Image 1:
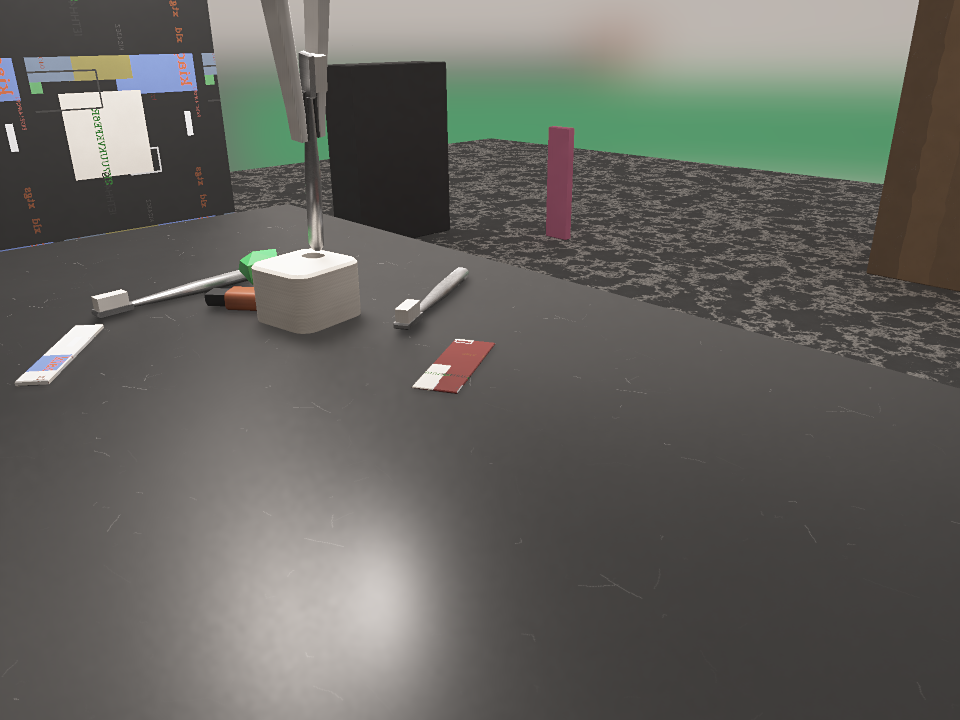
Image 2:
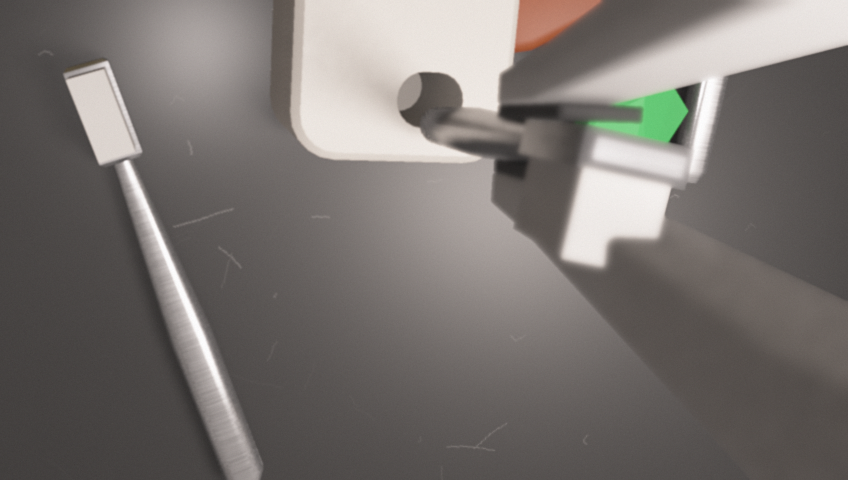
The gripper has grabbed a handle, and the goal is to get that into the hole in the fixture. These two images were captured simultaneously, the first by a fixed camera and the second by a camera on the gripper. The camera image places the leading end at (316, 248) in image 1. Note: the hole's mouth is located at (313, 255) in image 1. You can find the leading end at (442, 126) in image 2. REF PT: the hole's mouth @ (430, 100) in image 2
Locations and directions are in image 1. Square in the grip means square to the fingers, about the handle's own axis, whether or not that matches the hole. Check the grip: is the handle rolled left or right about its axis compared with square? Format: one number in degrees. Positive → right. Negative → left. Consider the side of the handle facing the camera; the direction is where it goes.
-9
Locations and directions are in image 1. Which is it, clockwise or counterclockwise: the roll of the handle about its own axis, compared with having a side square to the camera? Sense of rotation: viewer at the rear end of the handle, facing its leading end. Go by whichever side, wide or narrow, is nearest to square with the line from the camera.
counterclockwise
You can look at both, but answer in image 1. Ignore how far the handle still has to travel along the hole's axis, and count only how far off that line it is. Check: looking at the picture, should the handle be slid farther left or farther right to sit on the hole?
Farther left
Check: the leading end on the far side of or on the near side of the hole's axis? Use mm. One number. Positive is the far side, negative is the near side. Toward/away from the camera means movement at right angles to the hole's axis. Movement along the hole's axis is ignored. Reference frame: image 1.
6
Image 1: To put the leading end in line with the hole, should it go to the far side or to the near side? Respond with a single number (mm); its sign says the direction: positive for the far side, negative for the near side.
-6
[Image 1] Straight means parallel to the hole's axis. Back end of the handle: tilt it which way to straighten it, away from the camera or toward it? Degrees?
Away from the camera, 12°
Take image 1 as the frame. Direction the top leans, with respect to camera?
Toward the camera.
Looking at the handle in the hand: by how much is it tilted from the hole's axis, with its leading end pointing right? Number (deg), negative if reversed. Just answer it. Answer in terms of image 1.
-2
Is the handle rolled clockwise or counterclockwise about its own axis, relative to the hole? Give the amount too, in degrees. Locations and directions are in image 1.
9° clockwise
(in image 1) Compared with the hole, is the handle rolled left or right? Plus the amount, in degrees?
9° left
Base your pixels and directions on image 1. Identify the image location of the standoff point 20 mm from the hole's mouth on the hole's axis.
(310, 226)
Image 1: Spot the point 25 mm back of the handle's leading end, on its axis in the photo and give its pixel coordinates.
(314, 215)
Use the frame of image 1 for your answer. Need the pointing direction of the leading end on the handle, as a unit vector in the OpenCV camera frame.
[-0.06, 0.83, 0.56]
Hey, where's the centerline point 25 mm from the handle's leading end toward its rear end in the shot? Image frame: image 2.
(459, 129)
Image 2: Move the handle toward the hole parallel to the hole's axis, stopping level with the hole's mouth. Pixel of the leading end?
(438, 124)
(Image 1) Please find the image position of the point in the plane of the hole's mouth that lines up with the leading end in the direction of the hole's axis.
(317, 253)
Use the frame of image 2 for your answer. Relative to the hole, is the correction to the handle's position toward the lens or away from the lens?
Toward the lens
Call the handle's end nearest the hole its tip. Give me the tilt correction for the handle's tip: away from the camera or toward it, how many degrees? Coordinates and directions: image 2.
Toward the camera, 12°
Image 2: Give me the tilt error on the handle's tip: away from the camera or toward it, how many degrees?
Away from the camera, 12°
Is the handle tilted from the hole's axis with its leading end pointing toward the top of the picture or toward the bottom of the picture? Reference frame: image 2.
down
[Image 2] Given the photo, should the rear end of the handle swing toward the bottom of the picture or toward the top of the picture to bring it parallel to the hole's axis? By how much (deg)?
3° down
